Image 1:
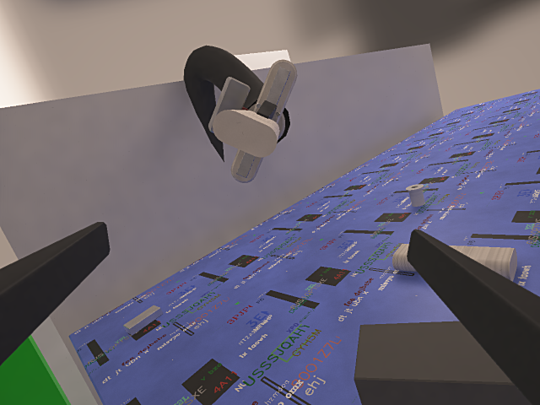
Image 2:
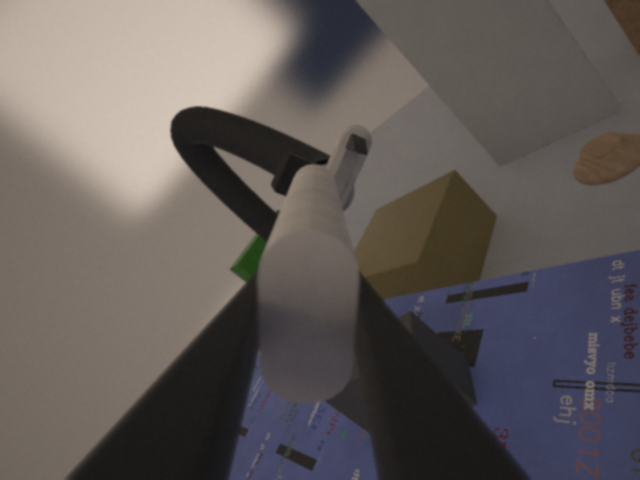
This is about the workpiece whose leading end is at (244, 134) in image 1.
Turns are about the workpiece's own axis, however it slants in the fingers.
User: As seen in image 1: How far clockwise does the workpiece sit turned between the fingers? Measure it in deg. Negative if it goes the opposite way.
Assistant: 0

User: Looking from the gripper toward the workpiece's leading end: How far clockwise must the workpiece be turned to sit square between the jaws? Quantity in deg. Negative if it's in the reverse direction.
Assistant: 0

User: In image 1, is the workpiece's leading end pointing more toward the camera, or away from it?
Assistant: Toward

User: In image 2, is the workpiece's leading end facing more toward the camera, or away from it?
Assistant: Away
